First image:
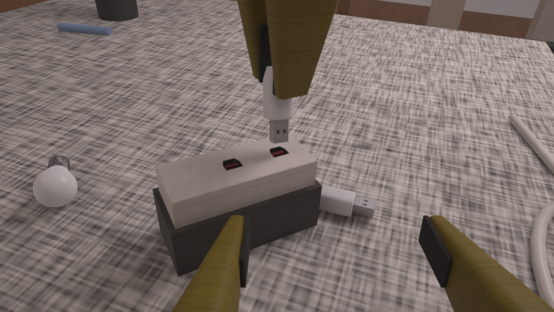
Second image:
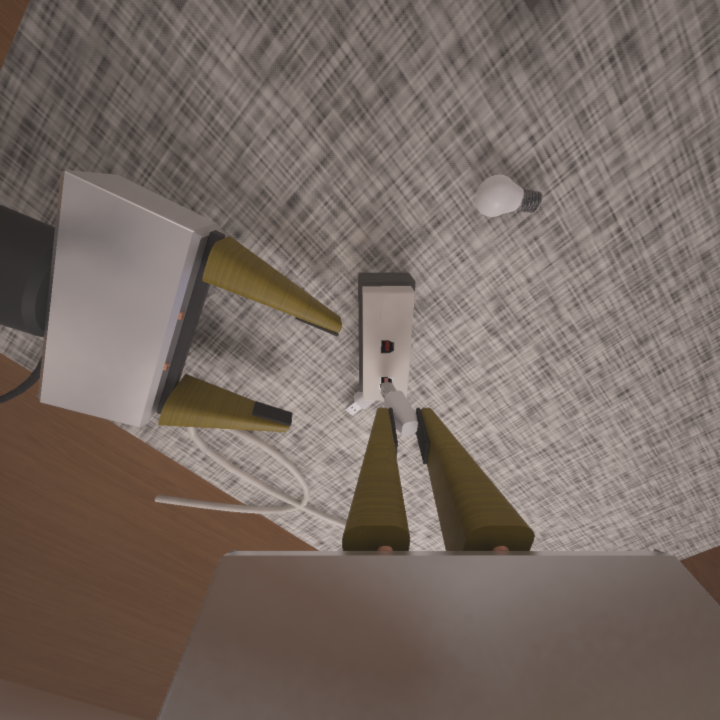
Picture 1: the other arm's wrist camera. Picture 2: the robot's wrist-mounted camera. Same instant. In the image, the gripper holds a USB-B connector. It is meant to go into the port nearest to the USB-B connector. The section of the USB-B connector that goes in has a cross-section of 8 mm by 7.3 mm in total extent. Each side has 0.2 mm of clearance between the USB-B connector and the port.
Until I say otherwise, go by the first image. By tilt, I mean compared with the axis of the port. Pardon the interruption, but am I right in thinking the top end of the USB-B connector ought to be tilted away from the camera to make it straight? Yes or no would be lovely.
No
